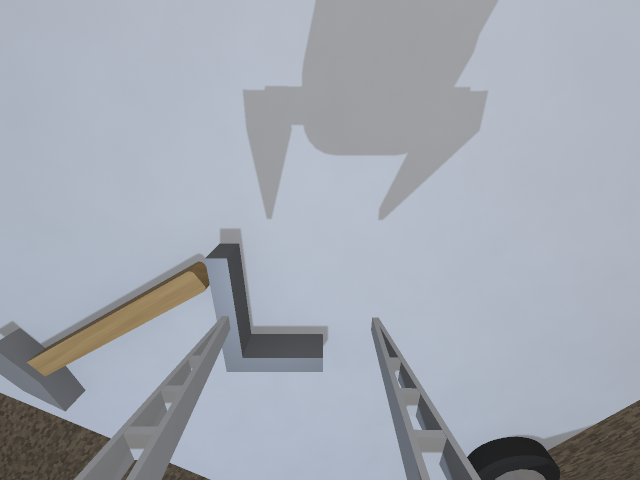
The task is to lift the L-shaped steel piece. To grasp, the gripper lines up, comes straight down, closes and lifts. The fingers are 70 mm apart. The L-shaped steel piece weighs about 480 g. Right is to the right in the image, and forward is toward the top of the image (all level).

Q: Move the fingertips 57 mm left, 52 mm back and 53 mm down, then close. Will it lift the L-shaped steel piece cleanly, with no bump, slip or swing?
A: Yes.
